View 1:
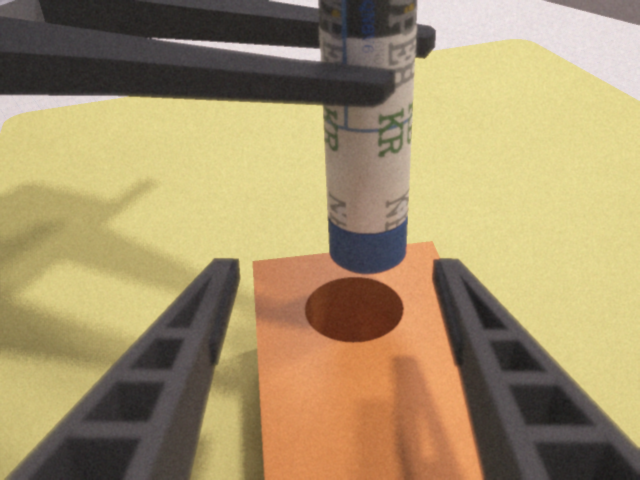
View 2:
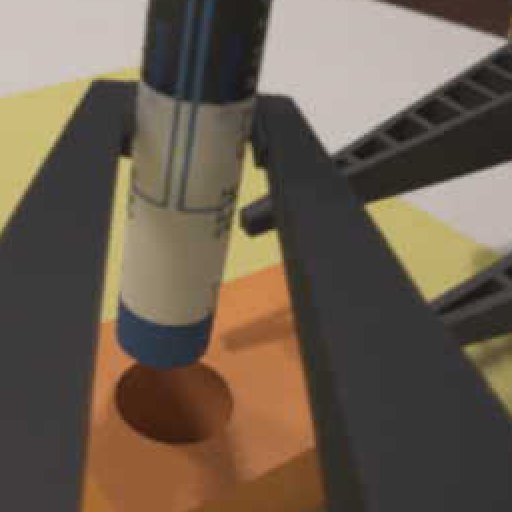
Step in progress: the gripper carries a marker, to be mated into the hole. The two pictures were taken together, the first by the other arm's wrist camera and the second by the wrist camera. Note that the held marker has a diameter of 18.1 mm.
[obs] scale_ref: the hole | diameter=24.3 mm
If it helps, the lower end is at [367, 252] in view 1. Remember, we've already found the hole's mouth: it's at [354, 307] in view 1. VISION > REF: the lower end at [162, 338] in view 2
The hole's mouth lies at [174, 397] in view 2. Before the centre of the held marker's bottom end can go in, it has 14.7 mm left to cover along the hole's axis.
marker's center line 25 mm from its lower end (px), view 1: [367, 159]
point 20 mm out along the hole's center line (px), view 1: [352, 241]
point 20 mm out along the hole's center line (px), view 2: [185, 328]
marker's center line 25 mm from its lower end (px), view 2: [177, 234]
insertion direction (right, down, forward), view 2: [-0.11, 0.90, 0.41]
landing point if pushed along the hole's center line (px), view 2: [155, 388]
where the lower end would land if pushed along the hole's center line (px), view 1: [368, 300]
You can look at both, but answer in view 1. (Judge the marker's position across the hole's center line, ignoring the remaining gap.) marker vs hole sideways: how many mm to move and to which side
3.5 mm, left
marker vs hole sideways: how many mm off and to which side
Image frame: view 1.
3.5 mm, right
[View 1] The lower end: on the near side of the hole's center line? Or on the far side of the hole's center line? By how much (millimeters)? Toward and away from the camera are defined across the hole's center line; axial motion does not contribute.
2.7 mm to the far side
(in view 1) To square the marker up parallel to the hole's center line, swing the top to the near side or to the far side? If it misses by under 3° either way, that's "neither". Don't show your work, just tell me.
neither
